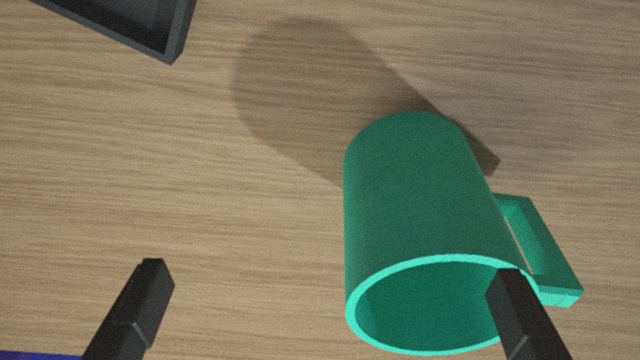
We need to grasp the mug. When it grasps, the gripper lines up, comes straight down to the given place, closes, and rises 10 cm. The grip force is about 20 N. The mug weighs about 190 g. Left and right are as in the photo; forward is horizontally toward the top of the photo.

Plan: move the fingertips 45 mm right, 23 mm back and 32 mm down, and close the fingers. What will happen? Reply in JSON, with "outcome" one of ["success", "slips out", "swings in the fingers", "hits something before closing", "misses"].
{"outcome": "success"}
